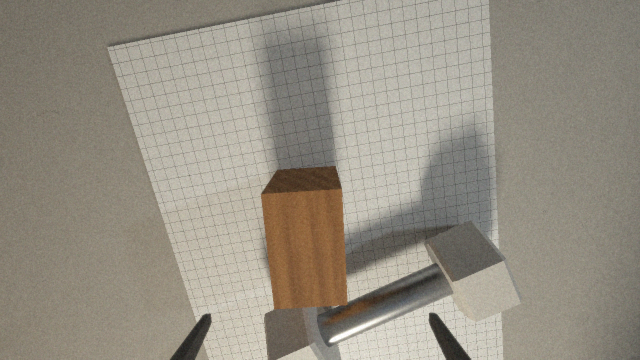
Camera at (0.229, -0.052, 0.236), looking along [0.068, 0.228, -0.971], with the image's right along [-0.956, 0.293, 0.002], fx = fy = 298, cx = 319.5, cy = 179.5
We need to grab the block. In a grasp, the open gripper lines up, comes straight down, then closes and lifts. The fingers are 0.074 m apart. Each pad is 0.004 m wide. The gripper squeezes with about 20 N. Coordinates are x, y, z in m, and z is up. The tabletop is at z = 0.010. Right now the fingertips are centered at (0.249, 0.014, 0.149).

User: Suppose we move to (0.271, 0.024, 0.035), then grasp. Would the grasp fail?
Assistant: No

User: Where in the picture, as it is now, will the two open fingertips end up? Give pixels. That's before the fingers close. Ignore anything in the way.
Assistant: (244, 227) and (346, 227)

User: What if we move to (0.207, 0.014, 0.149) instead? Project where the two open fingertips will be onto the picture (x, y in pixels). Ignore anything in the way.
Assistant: (331, 284) and (555, 284)

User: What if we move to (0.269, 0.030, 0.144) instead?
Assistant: (181, 356) and (380, 355)

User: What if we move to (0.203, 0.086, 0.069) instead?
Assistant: (364, 305) and (478, 304)

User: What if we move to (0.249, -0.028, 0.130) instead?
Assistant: (187, 188) and (386, 187)

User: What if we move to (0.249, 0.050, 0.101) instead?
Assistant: (269, 310) and (410, 310)

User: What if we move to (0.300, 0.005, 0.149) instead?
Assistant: (65, 333) and (280, 332)
